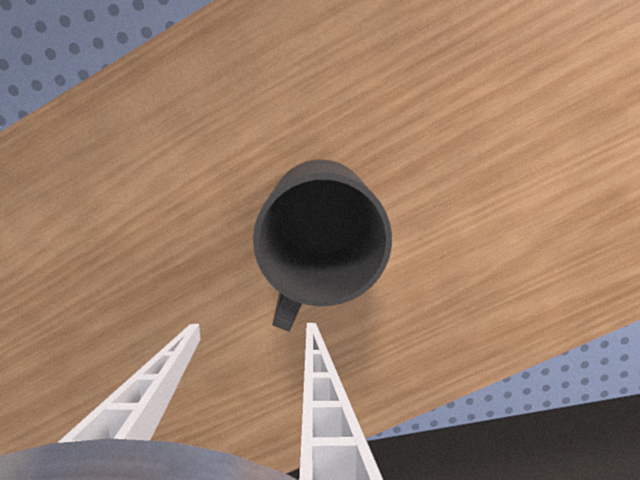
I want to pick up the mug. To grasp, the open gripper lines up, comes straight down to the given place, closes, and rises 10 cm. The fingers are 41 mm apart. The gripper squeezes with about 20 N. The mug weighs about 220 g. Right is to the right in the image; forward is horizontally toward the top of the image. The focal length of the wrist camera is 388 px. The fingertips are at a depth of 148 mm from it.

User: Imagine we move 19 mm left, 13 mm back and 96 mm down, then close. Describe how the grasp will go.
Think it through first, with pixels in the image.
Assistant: Open fingertips: [214, 273] and [279, 273]
Their height above the table: 71 mm
Way in: a finger hits the mug at [276, 281].
Answer: A finger hits the mug on the way in.

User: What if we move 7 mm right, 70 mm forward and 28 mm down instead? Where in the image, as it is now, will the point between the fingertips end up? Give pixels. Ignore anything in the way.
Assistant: [274, 141]

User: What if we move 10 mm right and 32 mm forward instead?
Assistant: [275, 252]

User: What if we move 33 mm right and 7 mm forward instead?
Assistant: [339, 313]

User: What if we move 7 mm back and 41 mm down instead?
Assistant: [266, 300]

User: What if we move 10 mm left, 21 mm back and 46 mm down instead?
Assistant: [248, 322]

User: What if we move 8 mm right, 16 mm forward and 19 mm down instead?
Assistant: [277, 274]

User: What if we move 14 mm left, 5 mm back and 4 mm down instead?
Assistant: [220, 337]

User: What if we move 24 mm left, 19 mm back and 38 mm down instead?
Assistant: [218, 327]
